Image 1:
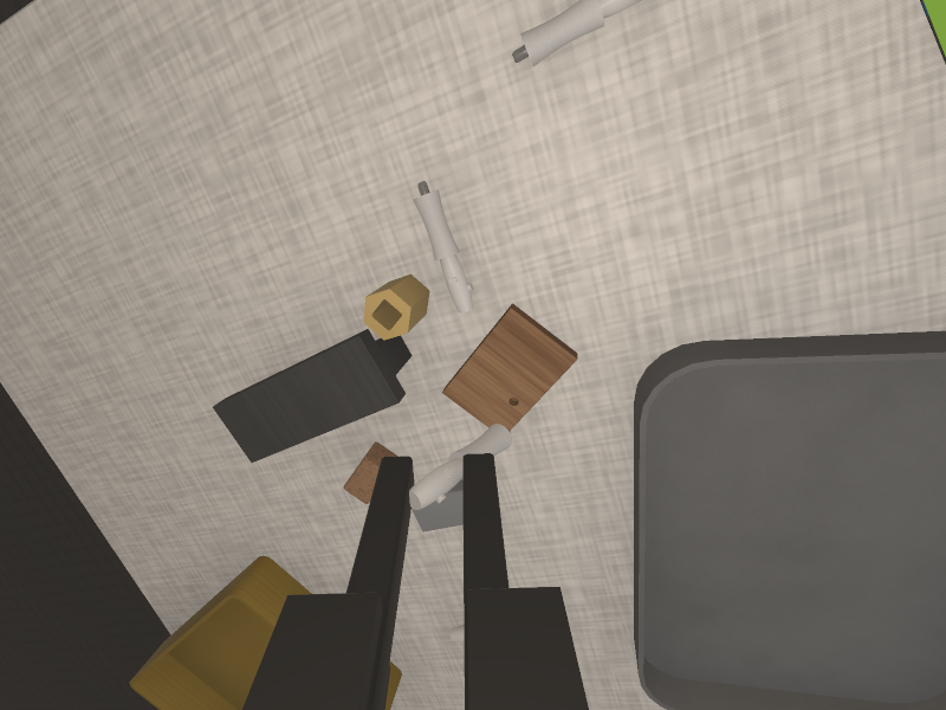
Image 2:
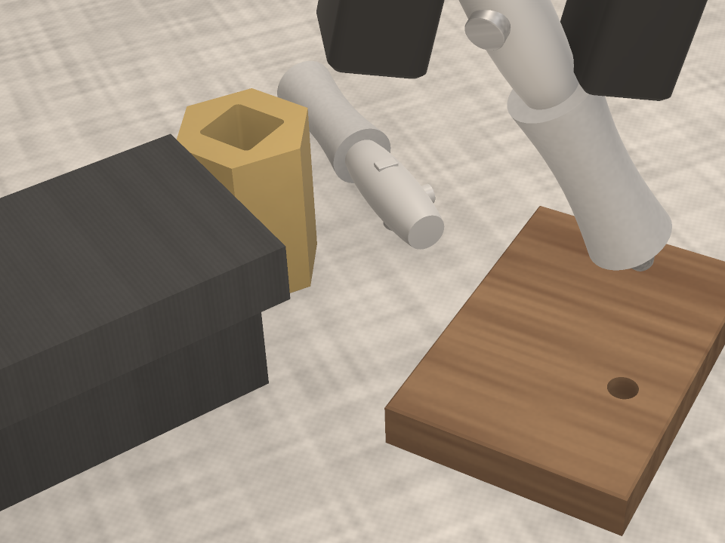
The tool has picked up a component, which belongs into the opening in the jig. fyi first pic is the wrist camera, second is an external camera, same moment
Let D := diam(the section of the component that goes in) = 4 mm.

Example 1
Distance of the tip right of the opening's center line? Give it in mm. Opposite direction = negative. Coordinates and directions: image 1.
0

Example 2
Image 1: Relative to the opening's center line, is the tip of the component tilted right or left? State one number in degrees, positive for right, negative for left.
26

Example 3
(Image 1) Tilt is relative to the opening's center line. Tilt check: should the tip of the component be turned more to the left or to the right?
left

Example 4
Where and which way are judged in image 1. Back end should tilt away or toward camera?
toward

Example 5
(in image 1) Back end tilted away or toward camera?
away

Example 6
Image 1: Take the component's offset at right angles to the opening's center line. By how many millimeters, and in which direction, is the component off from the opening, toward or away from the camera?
1 mm away from the camera

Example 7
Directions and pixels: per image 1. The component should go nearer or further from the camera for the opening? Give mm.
Nearer, 1 mm.
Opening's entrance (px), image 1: [513, 401]
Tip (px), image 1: [507, 431]
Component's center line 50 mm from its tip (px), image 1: [426, 491]
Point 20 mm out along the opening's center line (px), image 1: [508, 423]
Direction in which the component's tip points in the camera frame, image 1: [0.62, -0.29, 0.73]
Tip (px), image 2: [643, 263]
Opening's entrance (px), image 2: [622, 388]
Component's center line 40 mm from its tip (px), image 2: [522, 33]
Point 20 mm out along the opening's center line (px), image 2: [636, 281]
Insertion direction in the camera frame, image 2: [0.03, 0.77, 0.64]
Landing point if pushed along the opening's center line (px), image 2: [626, 394]
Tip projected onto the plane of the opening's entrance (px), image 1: [514, 404]

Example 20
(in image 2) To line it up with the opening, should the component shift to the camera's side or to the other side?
the other side

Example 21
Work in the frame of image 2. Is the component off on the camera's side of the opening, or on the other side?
the camera's side

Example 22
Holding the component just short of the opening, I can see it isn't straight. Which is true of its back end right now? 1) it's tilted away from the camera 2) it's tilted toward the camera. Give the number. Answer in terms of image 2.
2

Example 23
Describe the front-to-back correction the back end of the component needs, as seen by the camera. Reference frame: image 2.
Leaning away from the camera

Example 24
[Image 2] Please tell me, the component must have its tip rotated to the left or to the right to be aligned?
To the left.

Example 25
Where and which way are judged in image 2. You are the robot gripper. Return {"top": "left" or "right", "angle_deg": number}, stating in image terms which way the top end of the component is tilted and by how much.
{"top": "left", "angle_deg": 25}
